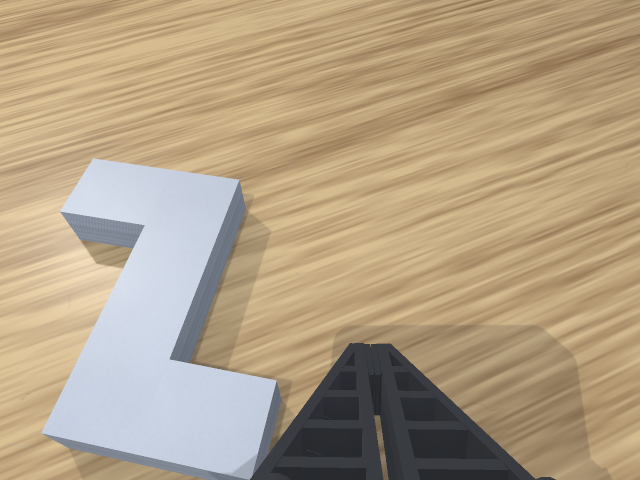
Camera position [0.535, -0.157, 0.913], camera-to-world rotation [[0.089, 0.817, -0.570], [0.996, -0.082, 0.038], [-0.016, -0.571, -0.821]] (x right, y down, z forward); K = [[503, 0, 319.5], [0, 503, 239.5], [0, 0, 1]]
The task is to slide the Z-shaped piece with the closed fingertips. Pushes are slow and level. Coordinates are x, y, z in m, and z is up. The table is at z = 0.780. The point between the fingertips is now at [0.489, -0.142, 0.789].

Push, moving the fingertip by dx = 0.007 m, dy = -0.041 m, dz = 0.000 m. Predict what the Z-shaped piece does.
It slides, and turns clockwise by about 20° (seen from above).

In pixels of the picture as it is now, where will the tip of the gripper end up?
[208, 404]

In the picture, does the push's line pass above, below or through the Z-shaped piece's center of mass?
Below it
